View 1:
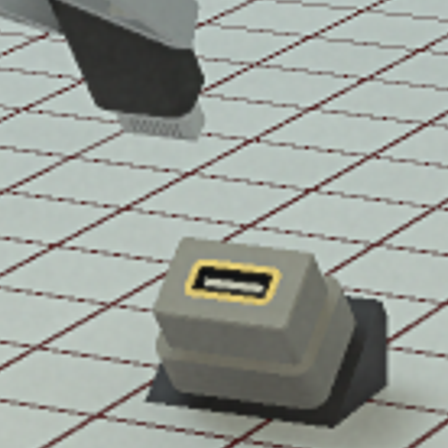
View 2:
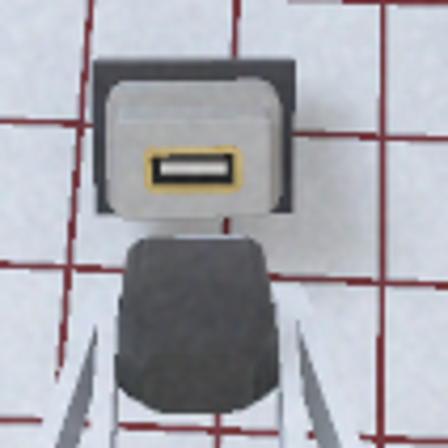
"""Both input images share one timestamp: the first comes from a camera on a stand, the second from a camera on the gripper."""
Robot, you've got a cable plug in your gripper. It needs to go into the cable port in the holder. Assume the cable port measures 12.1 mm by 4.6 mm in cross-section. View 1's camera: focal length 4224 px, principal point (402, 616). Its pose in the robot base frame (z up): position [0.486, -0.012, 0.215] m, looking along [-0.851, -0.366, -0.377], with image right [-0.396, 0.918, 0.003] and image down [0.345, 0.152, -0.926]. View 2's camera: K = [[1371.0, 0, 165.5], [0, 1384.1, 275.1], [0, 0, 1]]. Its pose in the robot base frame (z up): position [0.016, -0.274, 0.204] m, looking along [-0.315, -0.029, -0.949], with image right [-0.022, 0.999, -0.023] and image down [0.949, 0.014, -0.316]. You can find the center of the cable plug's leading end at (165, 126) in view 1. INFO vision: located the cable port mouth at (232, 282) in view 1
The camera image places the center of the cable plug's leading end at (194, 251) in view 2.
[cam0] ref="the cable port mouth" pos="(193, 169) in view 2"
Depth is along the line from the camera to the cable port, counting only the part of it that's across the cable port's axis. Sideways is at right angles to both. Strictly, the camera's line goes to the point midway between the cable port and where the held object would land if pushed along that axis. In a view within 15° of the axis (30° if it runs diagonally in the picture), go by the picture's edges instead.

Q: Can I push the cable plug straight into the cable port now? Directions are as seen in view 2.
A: Yes. It's lined up and straight, so slide it straight in.
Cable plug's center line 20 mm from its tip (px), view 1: (126, 38)
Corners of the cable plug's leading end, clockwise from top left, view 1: (133, 111), (207, 119), (197, 142), (123, 133)
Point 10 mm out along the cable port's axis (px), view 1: (214, 242)
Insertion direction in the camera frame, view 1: [0.23, 0.52, 0.82]
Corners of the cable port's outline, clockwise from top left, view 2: (150, 154), (235, 154), (235, 185), (151, 185)
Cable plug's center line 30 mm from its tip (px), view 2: (197, 348)
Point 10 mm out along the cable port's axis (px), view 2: (193, 188)
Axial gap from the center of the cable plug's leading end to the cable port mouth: 37.7 mm
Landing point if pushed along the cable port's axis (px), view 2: (194, 169)
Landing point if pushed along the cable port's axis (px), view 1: (233, 281)
